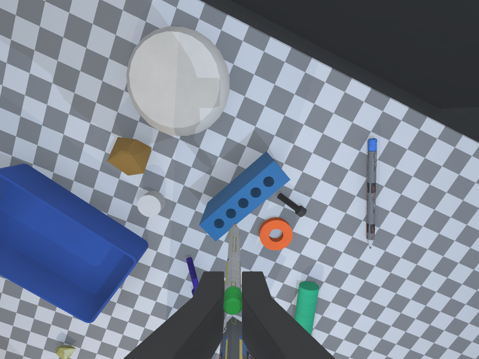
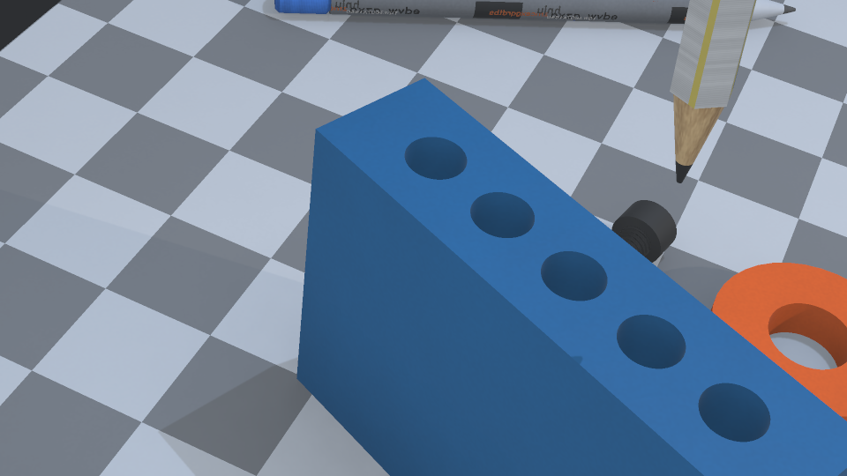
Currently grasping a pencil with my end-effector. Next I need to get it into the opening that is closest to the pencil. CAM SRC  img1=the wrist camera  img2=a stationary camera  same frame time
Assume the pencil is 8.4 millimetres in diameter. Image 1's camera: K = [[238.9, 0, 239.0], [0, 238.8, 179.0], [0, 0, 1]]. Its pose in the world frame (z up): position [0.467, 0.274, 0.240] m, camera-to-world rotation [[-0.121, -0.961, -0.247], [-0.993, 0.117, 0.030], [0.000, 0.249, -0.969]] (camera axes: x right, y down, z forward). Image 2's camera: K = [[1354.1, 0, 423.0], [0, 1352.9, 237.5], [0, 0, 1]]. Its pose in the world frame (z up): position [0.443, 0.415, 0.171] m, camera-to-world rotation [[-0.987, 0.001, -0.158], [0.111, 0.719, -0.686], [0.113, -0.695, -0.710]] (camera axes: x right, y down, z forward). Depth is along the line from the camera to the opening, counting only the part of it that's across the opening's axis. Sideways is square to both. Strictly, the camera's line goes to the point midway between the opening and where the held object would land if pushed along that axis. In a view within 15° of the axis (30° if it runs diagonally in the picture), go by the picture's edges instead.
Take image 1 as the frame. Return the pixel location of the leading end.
(234, 223)
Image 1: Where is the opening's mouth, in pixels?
(230, 213)
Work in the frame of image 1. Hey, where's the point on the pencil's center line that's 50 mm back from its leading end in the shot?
(234, 251)
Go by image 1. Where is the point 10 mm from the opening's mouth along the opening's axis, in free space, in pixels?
(230, 217)
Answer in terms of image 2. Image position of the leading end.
(679, 181)
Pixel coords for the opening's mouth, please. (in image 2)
(651, 341)
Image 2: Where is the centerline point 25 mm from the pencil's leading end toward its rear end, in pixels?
(716, 28)
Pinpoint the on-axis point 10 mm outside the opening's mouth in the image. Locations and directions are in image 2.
(667, 295)
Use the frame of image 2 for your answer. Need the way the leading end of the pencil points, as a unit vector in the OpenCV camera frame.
[-0.04, 0.71, 0.71]
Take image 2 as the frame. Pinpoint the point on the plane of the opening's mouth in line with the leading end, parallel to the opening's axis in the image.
(632, 317)
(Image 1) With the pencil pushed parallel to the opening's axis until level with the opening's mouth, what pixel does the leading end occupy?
(235, 211)
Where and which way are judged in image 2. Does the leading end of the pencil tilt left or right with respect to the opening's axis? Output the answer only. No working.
right
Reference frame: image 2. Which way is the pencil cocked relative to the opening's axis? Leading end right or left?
right
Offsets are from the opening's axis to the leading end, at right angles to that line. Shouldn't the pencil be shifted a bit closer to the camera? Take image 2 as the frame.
Yes
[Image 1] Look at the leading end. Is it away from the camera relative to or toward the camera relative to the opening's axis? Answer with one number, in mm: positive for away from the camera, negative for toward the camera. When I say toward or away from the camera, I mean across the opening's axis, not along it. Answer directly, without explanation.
-3
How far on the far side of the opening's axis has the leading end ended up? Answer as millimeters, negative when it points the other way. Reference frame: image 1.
-3
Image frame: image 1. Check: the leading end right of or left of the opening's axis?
right
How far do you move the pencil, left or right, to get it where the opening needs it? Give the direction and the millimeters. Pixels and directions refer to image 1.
4 mm left
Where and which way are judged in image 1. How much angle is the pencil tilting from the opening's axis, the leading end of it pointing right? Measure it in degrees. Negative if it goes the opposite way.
0
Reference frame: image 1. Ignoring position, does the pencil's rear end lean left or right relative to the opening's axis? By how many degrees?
0 degrees
